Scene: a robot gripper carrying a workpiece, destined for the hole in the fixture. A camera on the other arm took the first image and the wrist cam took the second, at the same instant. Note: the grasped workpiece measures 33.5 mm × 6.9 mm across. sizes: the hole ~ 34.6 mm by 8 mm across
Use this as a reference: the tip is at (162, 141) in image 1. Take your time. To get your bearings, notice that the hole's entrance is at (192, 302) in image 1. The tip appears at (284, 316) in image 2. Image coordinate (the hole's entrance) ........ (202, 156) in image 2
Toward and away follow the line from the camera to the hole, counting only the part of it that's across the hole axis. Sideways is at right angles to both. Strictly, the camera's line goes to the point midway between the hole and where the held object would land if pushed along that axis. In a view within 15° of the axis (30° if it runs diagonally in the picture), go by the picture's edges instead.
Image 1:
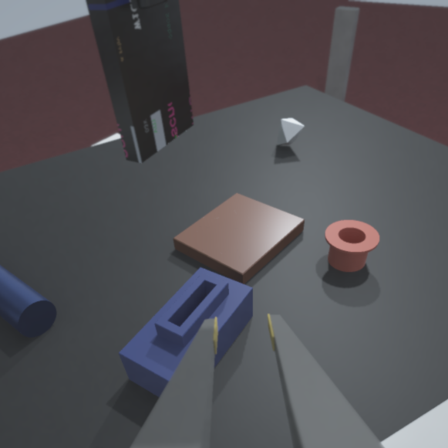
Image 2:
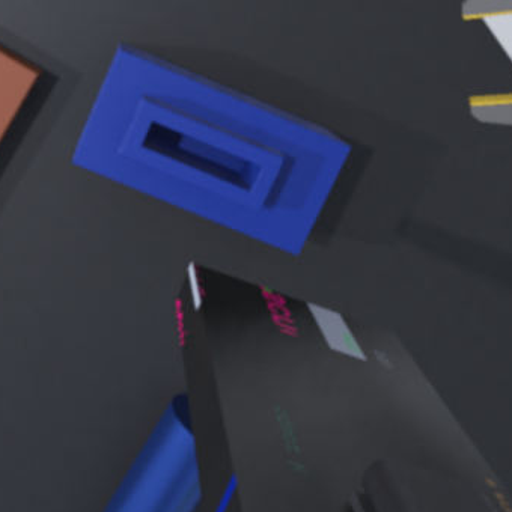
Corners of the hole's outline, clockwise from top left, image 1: (204, 279), (216, 284), (179, 326), (167, 320)
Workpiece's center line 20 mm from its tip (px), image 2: (320, 399)
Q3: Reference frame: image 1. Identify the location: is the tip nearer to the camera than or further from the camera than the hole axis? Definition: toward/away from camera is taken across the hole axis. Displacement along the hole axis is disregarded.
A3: Nearer
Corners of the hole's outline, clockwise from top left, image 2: (152, 121), (263, 167), (251, 192), (141, 146)
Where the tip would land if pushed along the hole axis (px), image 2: (210, 161)
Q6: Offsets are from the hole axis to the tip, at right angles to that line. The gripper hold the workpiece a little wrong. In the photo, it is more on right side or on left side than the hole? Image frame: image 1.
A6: Left side
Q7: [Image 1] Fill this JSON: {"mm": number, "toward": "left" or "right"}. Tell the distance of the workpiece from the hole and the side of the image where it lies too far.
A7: {"mm": 2.2, "toward": "left"}
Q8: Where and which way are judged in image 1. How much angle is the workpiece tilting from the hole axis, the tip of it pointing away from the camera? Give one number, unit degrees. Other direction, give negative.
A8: -1
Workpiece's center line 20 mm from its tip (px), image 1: (151, 83)
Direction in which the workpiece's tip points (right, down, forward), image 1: [0.09, 0.70, 0.71]
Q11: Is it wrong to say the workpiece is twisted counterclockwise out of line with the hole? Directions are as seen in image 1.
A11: No
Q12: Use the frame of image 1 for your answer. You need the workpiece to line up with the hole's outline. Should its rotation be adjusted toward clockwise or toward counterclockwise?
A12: It should be adjusted toward clockwise.
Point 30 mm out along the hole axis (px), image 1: (186, 259)
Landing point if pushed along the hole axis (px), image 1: (189, 305)
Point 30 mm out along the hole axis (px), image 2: (216, 189)
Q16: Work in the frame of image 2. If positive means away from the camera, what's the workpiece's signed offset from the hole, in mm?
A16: +2.4 mm
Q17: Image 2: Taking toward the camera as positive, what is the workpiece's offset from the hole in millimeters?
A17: -2.4 mm
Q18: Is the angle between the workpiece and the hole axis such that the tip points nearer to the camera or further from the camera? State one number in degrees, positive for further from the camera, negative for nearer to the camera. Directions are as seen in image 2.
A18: -1
